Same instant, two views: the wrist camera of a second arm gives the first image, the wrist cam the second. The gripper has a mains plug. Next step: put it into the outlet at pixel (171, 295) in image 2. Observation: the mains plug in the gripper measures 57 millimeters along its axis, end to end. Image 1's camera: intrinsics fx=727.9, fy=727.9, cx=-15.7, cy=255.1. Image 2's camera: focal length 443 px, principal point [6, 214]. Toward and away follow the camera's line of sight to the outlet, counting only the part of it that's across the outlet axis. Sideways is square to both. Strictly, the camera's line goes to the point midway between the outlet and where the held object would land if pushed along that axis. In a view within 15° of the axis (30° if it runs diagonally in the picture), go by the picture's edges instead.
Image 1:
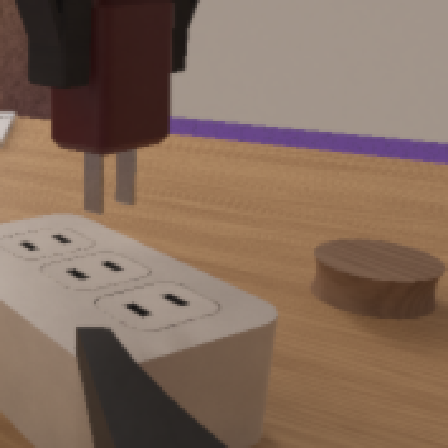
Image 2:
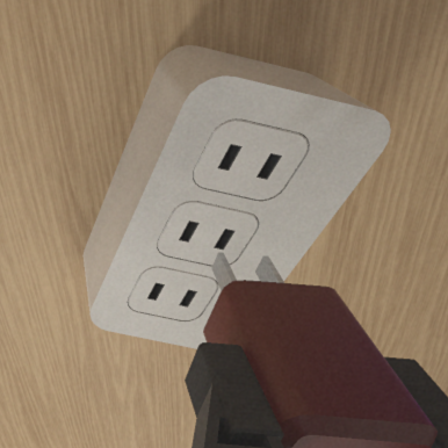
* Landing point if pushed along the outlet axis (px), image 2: [215, 220]
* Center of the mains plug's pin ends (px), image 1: [110, 208]
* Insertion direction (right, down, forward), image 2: [0.07, -0.55, 0.83]
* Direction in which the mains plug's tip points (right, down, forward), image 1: [0.05, 0.95, 0.32]
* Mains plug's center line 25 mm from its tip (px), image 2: [274, 329]
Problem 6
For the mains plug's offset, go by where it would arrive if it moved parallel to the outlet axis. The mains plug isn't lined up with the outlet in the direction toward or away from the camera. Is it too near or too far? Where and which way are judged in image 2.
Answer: Too near
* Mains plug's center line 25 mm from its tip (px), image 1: [110, 119]
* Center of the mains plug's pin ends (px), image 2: [239, 261]
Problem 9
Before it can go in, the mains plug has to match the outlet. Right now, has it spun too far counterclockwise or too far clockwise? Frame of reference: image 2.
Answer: counterclockwise
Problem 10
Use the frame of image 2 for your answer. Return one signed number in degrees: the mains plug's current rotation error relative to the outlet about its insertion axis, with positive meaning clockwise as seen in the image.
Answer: -10
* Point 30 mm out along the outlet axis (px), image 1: [45, 154]
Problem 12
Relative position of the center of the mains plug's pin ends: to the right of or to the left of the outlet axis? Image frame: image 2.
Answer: Right
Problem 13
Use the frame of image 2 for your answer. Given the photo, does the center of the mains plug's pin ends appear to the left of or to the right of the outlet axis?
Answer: Right
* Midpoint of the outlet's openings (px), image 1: [45, 242]
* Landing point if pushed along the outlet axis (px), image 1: [107, 277]
